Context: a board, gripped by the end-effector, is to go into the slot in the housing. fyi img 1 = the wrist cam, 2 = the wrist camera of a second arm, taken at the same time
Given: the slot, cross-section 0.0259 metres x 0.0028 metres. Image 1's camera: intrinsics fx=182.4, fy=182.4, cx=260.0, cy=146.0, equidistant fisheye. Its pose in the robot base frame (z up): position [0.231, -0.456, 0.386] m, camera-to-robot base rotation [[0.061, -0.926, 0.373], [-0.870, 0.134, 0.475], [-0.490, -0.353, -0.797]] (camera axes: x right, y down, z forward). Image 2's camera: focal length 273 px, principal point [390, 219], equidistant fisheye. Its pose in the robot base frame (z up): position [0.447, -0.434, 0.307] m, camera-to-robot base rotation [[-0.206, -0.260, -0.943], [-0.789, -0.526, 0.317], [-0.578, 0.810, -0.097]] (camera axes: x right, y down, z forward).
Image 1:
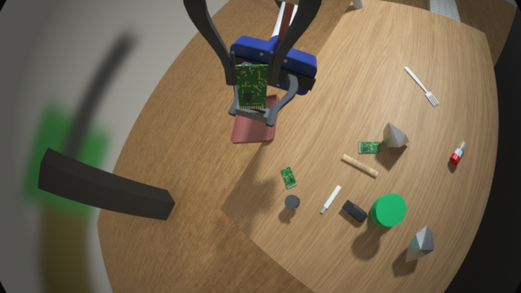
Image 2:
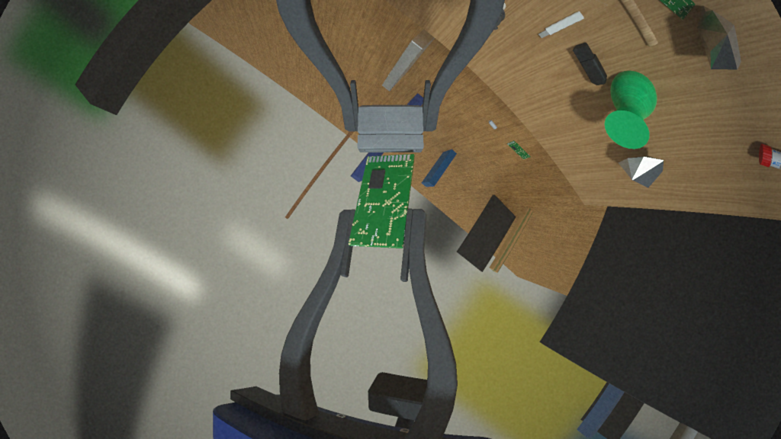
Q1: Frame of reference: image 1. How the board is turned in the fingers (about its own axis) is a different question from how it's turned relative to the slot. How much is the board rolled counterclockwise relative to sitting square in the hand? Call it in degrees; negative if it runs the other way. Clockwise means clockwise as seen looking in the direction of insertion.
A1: -0.2

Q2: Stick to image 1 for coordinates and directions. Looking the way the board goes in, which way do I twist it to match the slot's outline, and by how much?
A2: Clockwise, 17.6°

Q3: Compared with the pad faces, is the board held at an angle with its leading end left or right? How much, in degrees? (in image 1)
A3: right, 0.7°

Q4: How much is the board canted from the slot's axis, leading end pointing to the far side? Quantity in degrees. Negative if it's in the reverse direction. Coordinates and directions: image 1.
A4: -26.0

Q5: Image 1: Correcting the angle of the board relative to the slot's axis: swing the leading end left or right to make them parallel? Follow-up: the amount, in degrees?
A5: left, 0.5°

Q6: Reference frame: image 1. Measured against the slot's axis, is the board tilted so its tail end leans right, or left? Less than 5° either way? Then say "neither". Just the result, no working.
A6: neither

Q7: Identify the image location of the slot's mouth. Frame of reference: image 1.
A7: [252, 108]

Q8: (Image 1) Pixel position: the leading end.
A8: [252, 108]

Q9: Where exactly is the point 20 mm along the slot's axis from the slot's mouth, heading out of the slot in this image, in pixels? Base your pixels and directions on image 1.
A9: [252, 101]

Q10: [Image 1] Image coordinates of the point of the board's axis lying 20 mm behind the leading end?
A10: [252, 92]

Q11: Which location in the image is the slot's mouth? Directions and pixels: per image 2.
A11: [390, 150]

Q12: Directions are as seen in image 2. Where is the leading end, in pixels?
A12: [390, 155]

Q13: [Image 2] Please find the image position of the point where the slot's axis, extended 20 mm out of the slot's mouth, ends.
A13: [390, 189]

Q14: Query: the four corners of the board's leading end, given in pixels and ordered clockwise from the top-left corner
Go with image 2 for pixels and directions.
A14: [367, 156], [414, 153], [414, 155], [368, 158]

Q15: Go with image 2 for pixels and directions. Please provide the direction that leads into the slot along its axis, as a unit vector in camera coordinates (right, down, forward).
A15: [0.00, -1.00, -0.02]

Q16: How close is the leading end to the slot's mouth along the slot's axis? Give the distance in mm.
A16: 3 mm

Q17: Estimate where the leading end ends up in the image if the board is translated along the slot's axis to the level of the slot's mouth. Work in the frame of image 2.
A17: [390, 150]

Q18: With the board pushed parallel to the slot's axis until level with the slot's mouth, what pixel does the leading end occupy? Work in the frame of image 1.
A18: [252, 109]
